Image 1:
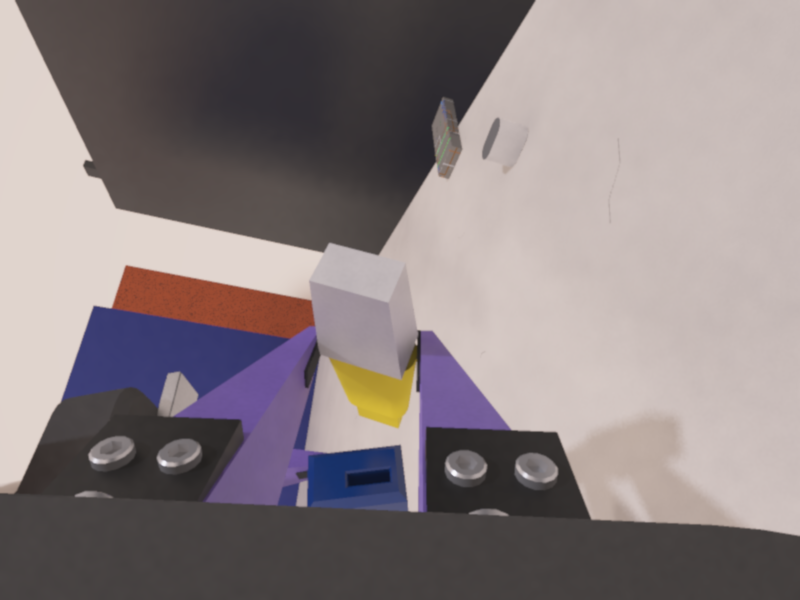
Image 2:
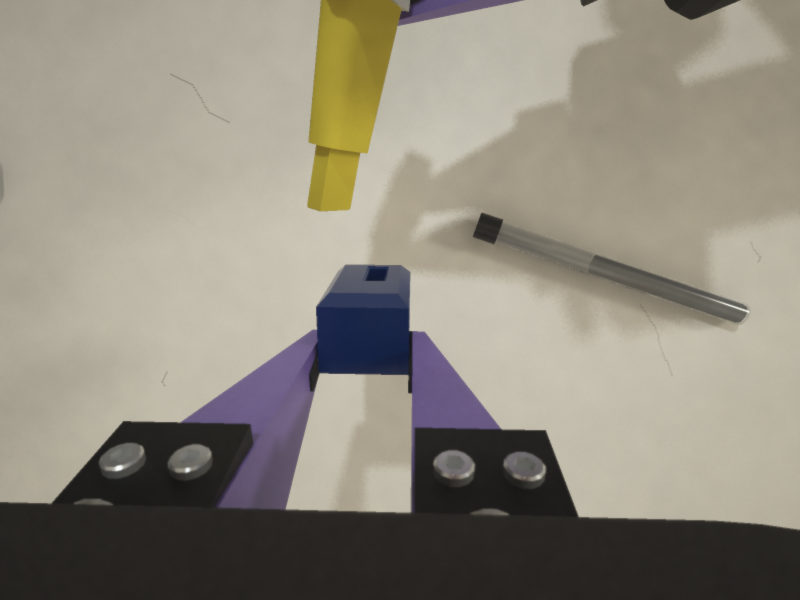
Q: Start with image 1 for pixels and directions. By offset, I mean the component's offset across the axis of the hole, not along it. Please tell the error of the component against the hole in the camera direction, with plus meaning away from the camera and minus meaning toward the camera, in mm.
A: +11 mm
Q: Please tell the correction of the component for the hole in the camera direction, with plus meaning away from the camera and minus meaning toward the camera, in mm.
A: -11 mm
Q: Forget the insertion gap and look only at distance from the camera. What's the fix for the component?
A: Move it toward the camera.
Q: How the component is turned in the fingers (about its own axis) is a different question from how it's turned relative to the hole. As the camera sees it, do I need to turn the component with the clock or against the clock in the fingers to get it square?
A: against
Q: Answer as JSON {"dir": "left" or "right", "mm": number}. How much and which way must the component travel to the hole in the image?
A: {"dir": "left", "mm": 6}
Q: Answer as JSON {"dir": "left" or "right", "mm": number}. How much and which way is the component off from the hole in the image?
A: {"dir": "right", "mm": 6}
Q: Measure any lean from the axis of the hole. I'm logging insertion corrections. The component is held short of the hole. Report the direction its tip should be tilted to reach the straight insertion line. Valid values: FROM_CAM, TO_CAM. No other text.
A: TO_CAM
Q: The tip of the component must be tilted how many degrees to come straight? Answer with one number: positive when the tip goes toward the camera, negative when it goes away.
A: +11°
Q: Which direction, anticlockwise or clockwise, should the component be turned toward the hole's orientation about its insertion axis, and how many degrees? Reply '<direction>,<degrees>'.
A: anticlockwise,26
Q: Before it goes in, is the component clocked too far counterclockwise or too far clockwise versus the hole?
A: clockwise
